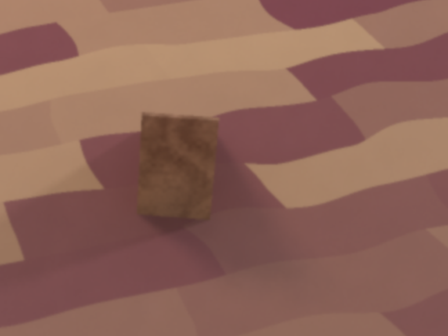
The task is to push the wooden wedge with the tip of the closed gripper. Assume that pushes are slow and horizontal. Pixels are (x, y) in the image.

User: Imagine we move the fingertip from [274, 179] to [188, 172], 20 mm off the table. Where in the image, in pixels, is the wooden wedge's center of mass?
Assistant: [178, 152]

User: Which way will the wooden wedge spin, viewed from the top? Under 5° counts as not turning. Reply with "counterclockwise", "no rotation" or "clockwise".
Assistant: clockwise
